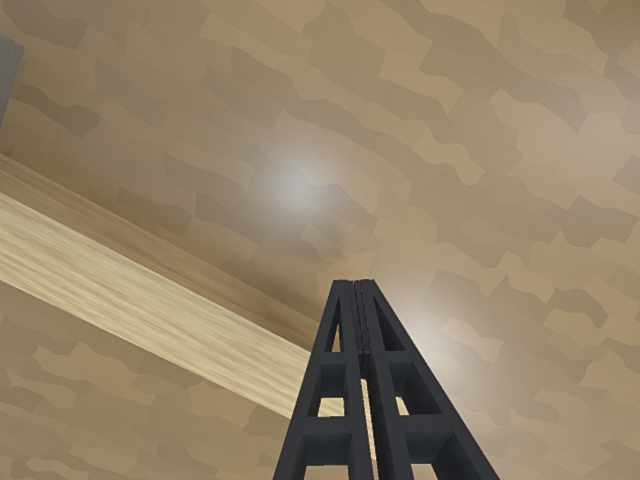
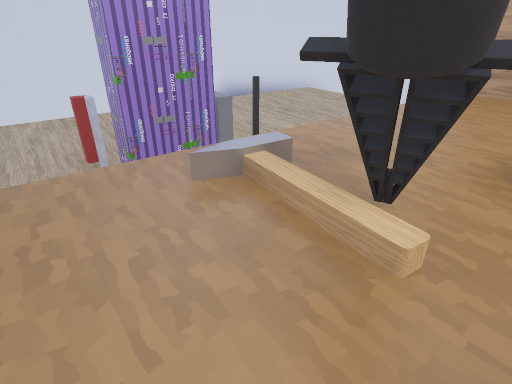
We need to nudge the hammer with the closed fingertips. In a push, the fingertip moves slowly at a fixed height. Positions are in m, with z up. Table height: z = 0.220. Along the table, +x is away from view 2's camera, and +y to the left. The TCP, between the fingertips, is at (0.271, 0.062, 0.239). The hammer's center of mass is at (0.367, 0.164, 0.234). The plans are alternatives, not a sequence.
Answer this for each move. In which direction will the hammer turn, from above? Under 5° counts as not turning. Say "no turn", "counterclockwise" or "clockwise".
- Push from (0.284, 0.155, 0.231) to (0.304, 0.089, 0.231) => counterclockwise
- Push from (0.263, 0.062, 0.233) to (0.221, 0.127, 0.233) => clockwise
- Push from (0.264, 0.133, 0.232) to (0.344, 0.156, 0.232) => counterclockwise
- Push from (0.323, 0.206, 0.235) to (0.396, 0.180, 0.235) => clockwise
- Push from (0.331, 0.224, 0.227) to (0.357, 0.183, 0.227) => clockwise
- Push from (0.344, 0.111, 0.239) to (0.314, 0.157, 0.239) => clockwise
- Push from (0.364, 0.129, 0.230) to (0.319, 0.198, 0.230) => clockwise
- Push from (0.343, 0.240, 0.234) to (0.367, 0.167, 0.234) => counterclockwise
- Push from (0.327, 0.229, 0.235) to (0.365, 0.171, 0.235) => clockwise
